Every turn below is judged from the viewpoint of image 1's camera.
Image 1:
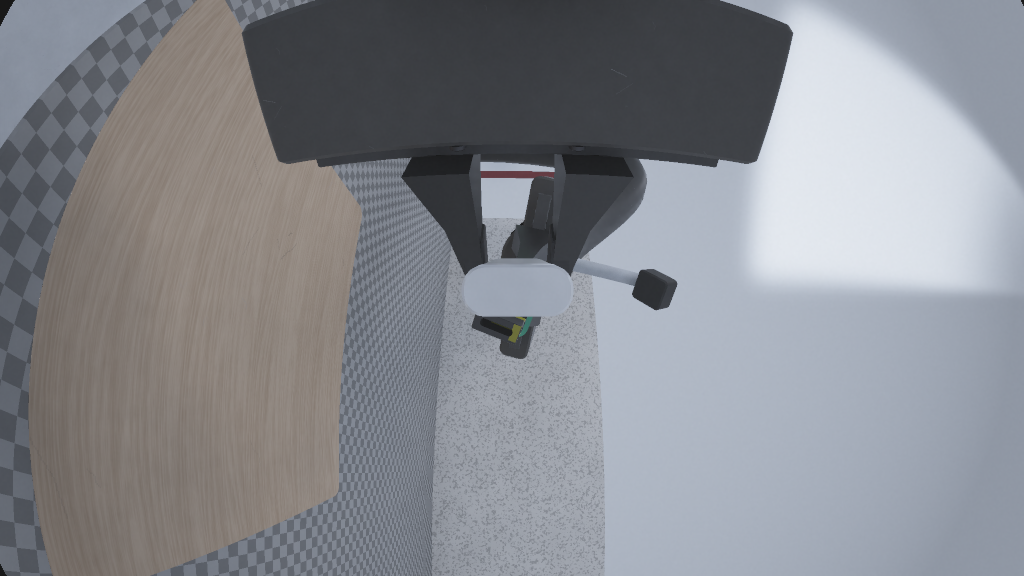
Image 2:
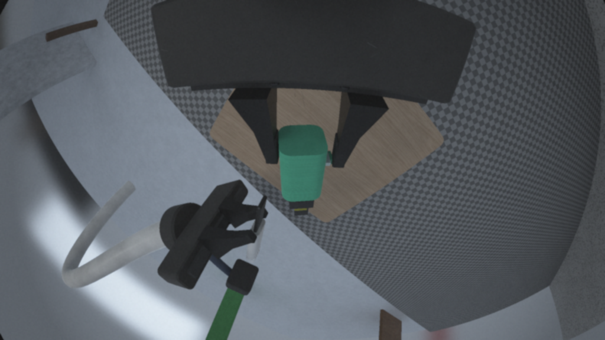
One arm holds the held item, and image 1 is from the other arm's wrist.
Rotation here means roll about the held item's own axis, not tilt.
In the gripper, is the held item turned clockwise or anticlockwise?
clockwise
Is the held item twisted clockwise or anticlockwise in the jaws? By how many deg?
clockwise, 8°
